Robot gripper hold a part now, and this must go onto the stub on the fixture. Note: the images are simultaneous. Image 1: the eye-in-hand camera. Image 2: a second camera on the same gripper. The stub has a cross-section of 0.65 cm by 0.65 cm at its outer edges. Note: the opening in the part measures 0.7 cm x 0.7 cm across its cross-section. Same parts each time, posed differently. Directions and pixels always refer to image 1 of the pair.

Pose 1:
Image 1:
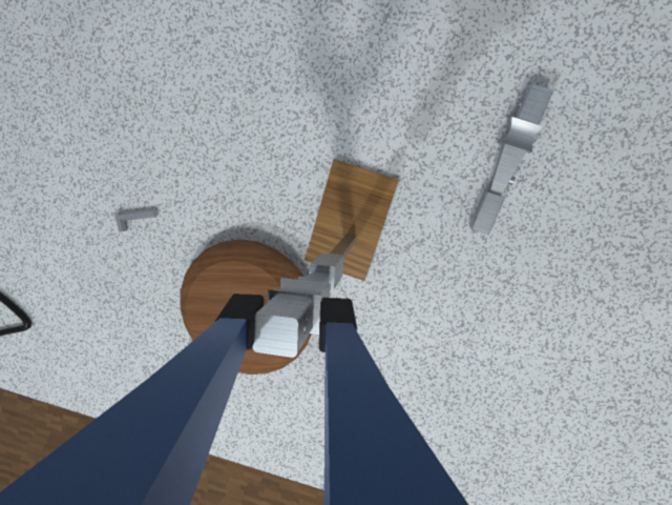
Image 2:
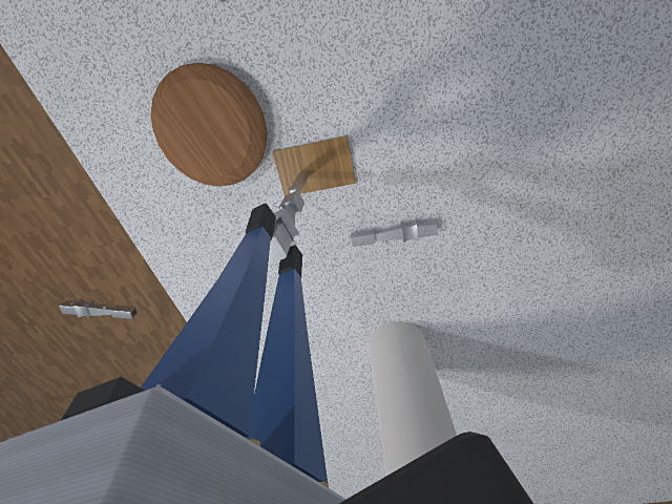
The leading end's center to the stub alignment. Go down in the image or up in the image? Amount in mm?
down, 2.3 mm

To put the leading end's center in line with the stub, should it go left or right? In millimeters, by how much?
left, 2.5 mm

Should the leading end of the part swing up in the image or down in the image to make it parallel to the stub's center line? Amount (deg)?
up, 1°

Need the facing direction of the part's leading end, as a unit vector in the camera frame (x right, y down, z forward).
[0.18, -0.21, 0.96]

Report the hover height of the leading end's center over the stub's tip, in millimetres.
12.9 mm

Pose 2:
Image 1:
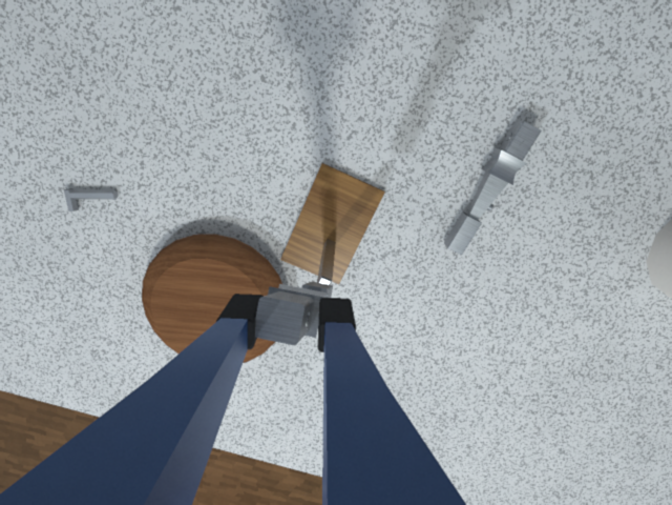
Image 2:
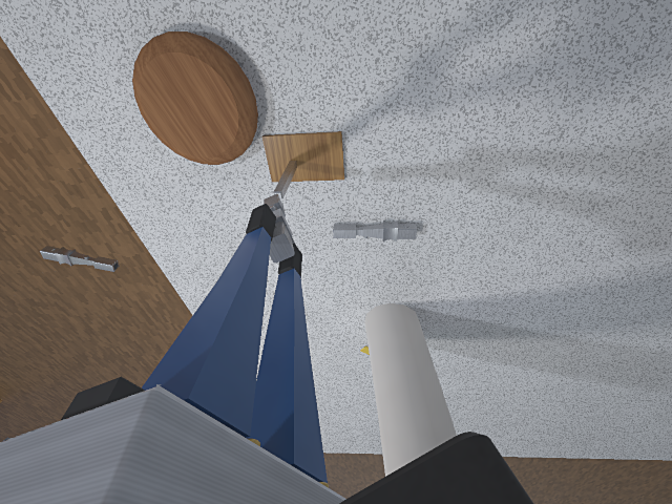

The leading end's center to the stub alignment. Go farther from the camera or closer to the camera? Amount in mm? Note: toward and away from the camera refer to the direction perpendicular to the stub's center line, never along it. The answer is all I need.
farther, 0.5 mm

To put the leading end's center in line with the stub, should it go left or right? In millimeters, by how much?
right, 1.2 mm

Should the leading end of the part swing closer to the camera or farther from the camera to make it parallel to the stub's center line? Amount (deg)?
closer, 21°

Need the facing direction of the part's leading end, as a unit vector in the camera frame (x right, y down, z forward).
[0.10, 0.01, 0.99]

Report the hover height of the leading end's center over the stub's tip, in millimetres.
14.0 mm

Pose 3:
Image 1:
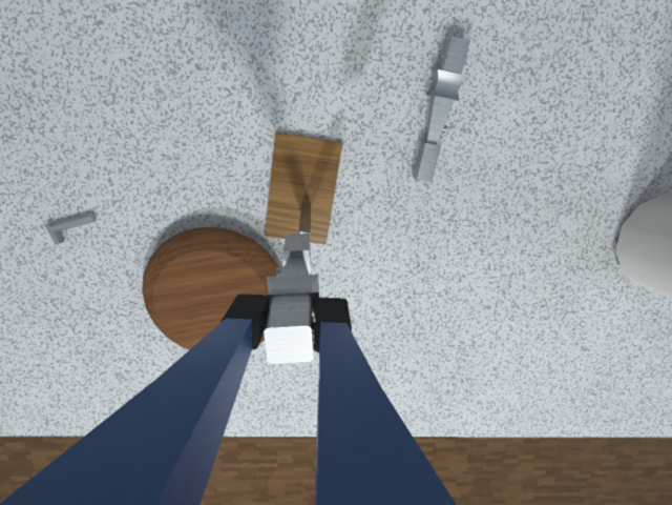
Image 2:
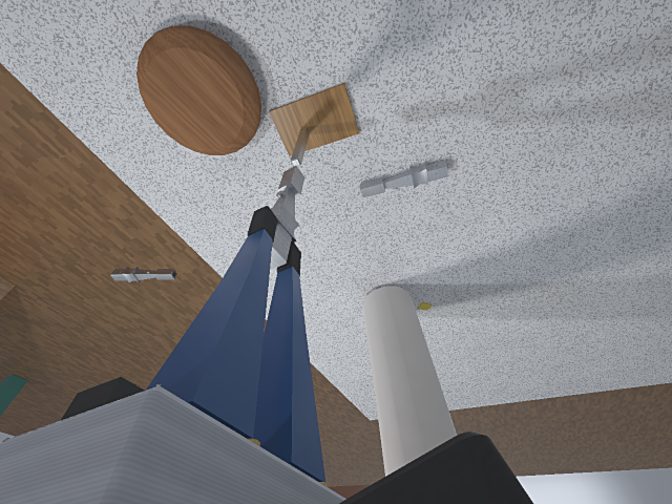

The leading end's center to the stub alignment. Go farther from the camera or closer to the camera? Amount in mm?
farther, 4.2 mm

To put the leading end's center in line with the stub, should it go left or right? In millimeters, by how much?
right, 2.5 mm

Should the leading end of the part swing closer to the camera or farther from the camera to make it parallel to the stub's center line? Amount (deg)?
0°

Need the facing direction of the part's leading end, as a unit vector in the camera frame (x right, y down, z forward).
[-0.05, -0.36, 0.93]

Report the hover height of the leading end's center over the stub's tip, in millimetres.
25.5 mm

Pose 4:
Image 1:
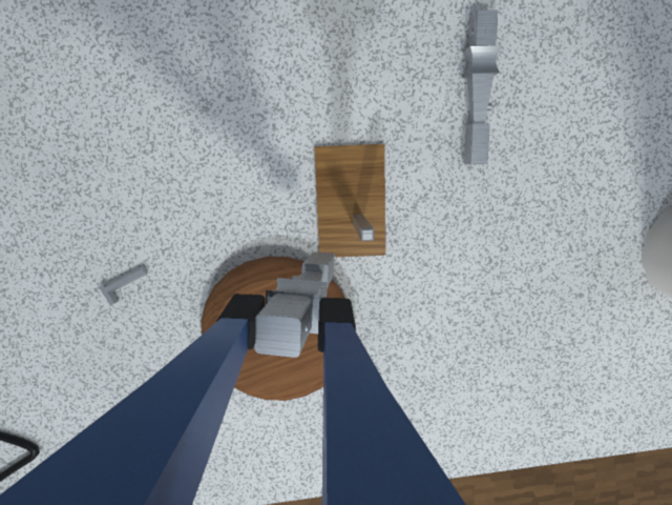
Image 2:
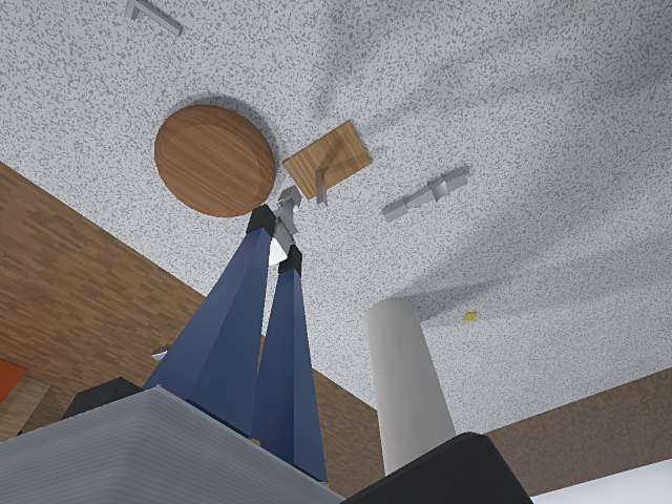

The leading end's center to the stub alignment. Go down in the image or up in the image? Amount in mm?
up, 13.0 mm

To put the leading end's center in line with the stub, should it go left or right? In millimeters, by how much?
right, 22.2 mm

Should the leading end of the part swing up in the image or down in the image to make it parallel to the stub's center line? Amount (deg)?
down, 1°

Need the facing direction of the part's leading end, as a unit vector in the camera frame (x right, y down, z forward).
[0.12, -0.22, 0.97]

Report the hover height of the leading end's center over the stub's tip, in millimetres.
5.8 mm
